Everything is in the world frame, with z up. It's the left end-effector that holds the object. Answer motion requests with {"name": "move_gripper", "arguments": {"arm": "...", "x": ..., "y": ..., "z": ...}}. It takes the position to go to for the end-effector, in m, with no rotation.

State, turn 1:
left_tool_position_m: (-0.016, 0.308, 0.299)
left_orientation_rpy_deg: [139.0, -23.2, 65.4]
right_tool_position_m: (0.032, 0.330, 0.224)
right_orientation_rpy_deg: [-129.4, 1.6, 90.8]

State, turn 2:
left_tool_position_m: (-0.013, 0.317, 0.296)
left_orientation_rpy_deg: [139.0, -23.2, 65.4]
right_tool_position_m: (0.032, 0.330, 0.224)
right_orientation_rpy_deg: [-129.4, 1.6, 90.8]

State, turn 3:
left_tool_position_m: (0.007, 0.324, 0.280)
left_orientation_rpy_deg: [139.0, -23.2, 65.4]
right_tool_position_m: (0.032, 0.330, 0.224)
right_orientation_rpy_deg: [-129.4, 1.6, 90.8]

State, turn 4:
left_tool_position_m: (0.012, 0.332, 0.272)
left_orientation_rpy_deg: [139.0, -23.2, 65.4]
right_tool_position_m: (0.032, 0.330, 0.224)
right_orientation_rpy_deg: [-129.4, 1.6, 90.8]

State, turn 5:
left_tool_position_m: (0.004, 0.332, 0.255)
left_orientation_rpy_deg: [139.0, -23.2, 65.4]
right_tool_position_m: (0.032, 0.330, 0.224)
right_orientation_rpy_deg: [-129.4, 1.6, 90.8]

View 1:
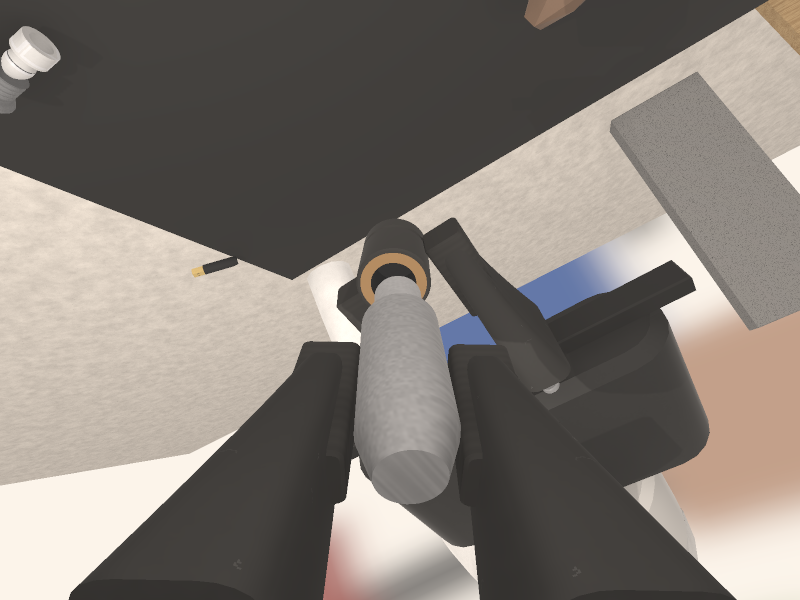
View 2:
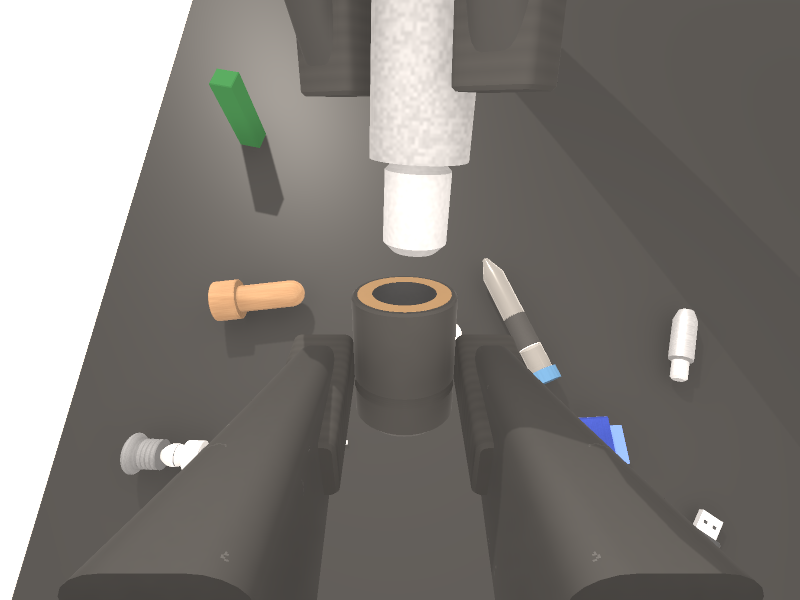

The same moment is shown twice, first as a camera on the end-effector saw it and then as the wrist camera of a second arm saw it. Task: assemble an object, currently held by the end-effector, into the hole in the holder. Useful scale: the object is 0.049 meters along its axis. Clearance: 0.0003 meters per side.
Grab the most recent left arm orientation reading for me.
[139.0, -23.2, 65.4]
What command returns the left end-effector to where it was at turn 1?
{"name": "move_gripper", "arguments": {"arm": "left", "x": -0.016, "y": 0.308, "z": 0.299}}
